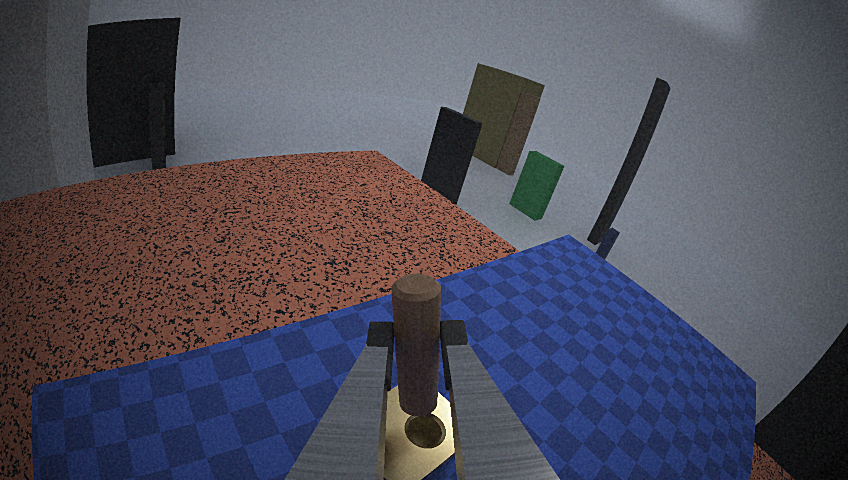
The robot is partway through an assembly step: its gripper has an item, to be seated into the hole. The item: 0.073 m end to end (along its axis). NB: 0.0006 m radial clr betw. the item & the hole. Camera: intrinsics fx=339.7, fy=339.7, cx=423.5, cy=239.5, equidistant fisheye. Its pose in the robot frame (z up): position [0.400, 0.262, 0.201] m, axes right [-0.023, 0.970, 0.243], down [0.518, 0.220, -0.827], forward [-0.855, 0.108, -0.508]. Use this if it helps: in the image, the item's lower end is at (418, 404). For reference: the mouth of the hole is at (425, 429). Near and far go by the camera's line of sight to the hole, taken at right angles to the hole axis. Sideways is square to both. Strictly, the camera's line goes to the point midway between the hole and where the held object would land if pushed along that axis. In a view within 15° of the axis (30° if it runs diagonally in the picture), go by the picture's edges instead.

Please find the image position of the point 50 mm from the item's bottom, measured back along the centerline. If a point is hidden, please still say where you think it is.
(416, 329)
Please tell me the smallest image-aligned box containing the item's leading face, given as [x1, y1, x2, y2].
[403, 393, 433, 415]
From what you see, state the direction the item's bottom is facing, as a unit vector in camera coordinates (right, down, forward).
[0.00, 0.92, 0.40]
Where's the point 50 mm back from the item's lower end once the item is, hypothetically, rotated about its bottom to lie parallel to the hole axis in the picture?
(447, 343)
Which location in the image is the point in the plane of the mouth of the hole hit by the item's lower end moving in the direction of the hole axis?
(407, 426)
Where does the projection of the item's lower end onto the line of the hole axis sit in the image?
(438, 408)
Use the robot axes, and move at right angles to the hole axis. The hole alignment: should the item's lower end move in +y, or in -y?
+y
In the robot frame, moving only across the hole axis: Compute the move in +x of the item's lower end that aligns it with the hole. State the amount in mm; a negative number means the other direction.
0.8
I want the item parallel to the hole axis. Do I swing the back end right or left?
right
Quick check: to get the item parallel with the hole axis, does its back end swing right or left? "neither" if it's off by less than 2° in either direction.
right
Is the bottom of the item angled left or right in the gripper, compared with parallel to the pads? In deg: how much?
0°
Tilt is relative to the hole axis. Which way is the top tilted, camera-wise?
Away from the camera.
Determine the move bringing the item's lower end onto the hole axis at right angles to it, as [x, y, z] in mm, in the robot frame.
[0.8, 10.5, 0.0]
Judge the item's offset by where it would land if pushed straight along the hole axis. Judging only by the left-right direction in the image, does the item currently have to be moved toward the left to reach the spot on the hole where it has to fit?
No
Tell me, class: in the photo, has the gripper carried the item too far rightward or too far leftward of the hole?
It has carried it too far leftward.
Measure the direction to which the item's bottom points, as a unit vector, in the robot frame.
[0.13, 0.25, -0.96]
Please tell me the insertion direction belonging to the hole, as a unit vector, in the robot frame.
[0.00, 0.00, -1.00]
